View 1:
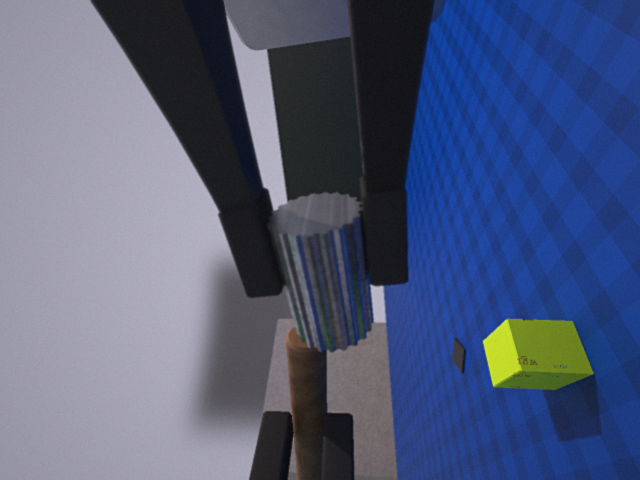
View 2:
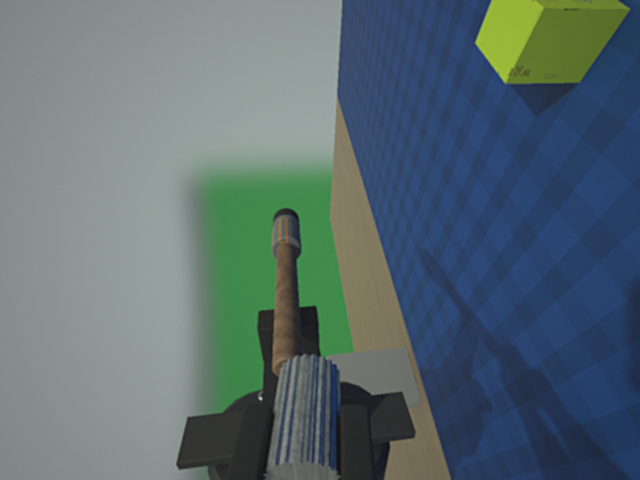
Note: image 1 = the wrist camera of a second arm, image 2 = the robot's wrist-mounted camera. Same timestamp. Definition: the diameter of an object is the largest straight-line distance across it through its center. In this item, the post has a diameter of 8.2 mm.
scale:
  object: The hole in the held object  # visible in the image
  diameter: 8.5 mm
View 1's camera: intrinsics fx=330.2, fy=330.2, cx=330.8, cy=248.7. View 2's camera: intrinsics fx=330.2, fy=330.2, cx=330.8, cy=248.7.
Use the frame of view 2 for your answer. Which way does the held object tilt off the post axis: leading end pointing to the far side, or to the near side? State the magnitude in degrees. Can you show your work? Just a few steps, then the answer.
Leading end at [310, 373]
20 mm back along its center line: [303, 457]
If it were straight, that would be at [316, 452]
The difference has a component of 5.0 px to the far side
At about 2.84 px/mm, that's 5.0 / 2.84 = 1.8 mm
Its back end leans asin(1.8 / 20) = 5° that way, so its leading end points to the near side
=> Near side, 5°
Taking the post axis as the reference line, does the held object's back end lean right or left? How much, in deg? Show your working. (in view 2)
Leading end at [310, 373]
20 mm back along its center line: [303, 457]
If it were straight, that would be at [316, 452]
The difference has a component of 13.1 px left
At about 4.92 px/mm, that's 13.1 / 4.92 = 2.7 mm
Its back end leans asin(2.7 / 20) = 8° that way, so its leading end points right
=> Left, 8°
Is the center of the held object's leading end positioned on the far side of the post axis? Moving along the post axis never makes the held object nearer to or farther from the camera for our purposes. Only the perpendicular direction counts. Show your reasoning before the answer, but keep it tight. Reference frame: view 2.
View 2: leading end at [310, 373], post at [288, 369]
View 1: leading end at [334, 321], post at [306, 334]
Let g be the gap along the axis, d the offset away from view 2's camera, and s the offset to the right in view 2
s ≈ 5.6 mm
In view 2 it looks 1.5 mm out along the axis: 0.75 g + 0.67 d - 0.03 s = 1.5
In view 1 it looks 2.2 mm out along the axis: 0.75 g - 0.66 d - 0.1 s = 2.2
Solving: g = 3.0 mm, d = -0.8 mm
=> No
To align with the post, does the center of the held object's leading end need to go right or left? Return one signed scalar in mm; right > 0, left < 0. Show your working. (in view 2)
Leading end at [310, 373], post at [288, 369]
Gap along the axis ≈ 2.9 mm
Pushed straight on, it lands at [309, 364]
Its miss has a component of 21.5 px right
Scale that way ≈ 3.82 px/mm
Offset = 21.5 / 3.82 = 5.6 mm
=> -5.6
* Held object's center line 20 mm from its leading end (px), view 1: [318, 233]
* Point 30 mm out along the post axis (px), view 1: [299, 188]
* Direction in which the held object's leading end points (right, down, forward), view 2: [0.01, -0.55, 0.83]
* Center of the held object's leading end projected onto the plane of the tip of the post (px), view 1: [334, 332]
